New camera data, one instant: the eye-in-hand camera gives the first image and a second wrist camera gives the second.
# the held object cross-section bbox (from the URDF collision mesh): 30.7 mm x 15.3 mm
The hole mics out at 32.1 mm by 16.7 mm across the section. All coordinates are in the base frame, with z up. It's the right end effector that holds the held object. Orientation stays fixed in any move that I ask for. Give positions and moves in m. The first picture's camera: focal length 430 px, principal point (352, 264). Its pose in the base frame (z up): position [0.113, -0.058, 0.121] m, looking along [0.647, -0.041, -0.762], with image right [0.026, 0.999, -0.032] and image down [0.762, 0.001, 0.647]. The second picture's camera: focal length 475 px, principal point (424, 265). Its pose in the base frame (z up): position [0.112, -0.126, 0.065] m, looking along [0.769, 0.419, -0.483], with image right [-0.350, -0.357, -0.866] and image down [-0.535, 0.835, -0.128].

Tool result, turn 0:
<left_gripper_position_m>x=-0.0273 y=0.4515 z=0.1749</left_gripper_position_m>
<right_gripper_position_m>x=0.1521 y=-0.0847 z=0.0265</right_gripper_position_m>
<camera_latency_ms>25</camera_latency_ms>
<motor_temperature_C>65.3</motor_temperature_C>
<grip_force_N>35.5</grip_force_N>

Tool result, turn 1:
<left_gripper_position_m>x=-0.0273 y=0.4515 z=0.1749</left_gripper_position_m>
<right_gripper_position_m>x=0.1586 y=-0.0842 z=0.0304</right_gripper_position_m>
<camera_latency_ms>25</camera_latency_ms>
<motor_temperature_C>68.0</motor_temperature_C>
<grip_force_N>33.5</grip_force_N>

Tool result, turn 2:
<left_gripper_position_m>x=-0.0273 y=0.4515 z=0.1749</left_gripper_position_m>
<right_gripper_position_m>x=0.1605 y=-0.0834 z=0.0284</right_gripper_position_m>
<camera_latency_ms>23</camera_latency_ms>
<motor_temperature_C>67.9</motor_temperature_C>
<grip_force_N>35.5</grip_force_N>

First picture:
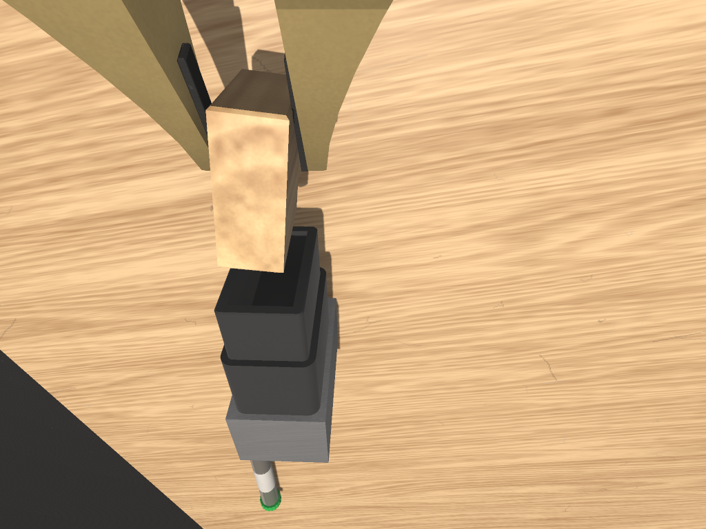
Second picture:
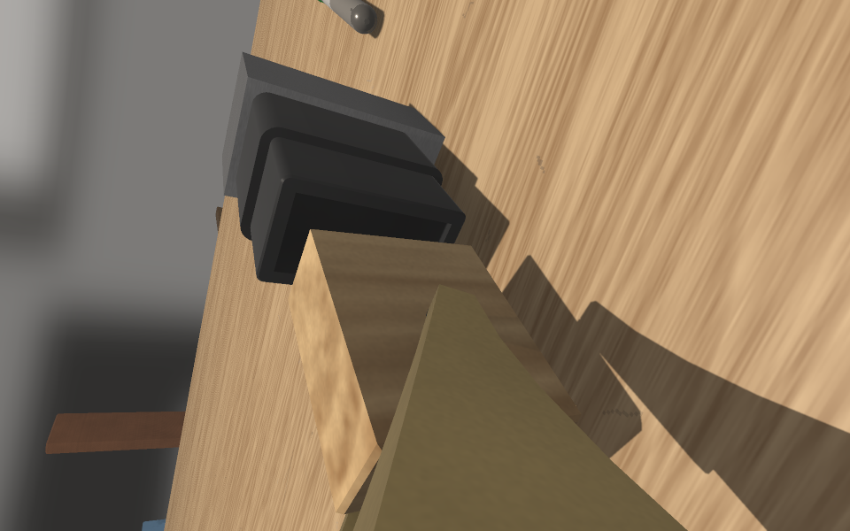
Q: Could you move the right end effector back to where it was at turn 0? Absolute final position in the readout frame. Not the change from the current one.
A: x=0.1521 y=-0.0847 z=0.0265

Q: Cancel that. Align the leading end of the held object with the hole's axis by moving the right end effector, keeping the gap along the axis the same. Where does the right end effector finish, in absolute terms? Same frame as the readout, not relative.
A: x=0.1605 y=-0.0821 z=0.0284

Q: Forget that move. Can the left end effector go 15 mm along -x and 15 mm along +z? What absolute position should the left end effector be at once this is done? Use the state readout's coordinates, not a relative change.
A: x=-0.0423 y=0.4515 z=0.1899
